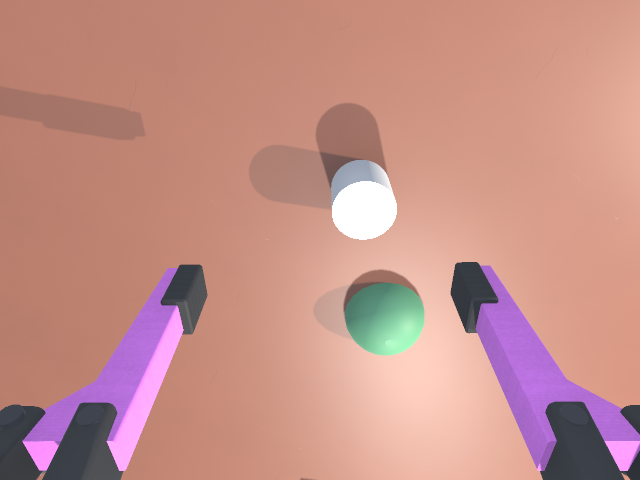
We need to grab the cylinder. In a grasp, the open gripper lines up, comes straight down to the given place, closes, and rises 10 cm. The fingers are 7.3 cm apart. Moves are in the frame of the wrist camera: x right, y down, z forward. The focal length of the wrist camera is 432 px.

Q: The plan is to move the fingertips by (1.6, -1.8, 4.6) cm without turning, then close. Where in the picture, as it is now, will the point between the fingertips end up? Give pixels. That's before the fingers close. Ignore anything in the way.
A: (366, 224)

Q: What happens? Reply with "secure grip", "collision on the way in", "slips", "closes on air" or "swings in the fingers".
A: closes on air

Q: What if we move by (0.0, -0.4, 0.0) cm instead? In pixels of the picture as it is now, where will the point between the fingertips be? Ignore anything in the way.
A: (328, 264)

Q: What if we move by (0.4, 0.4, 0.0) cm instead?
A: (342, 291)

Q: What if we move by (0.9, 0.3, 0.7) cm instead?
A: (357, 287)
